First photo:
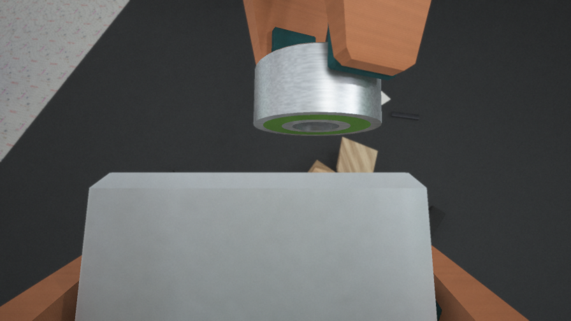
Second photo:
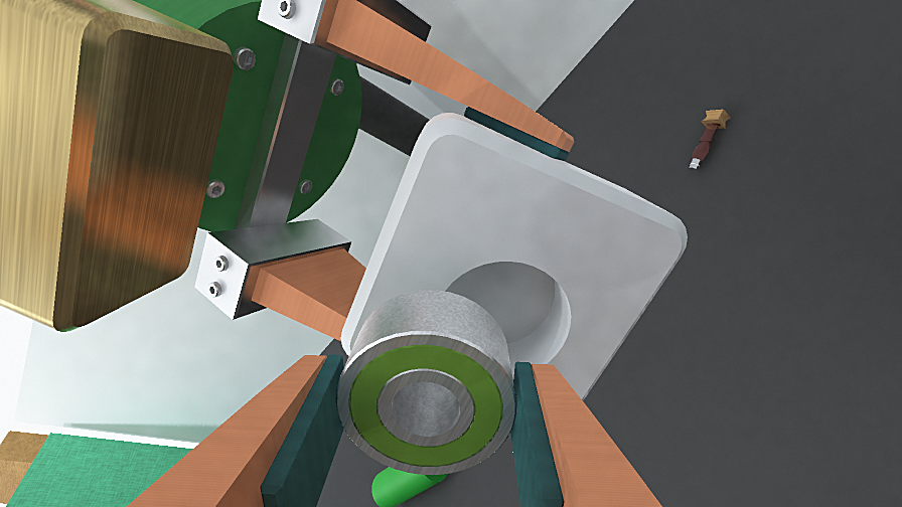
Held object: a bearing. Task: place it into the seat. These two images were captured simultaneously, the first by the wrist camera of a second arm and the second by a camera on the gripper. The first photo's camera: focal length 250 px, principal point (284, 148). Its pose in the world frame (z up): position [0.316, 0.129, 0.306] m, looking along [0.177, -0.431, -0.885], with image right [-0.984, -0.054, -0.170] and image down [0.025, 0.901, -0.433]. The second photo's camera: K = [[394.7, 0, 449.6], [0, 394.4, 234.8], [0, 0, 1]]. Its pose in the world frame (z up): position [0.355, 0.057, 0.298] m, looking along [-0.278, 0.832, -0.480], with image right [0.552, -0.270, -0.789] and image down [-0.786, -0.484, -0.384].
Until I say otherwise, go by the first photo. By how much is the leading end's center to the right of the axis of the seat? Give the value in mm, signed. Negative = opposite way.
5.9
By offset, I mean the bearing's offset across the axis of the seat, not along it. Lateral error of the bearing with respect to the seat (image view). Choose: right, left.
Right
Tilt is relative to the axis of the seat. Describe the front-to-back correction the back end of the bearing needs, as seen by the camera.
Leaning away from the camera
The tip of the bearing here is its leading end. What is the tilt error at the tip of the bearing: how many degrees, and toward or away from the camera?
3° away from the camera
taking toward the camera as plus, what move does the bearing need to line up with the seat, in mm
-11.8 mm
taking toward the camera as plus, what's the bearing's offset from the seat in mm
+11.8 mm
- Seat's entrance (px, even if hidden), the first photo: (289, 177)
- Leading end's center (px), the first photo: (315, 126)
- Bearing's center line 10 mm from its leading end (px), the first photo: (315, 79)
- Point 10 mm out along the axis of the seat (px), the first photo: (289, 137)
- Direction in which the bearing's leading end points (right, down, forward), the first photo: [-0.02, 1.00, -0.09]
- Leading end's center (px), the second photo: (431, 357)
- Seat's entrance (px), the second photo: (502, 324)
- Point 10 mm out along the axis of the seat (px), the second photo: (510, 357)
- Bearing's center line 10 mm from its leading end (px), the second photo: (426, 402)
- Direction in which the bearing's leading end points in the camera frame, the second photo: [0.03, -0.34, 0.94]
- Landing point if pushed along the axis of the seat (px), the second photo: (433, 324)
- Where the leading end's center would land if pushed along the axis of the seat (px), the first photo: (316, 175)
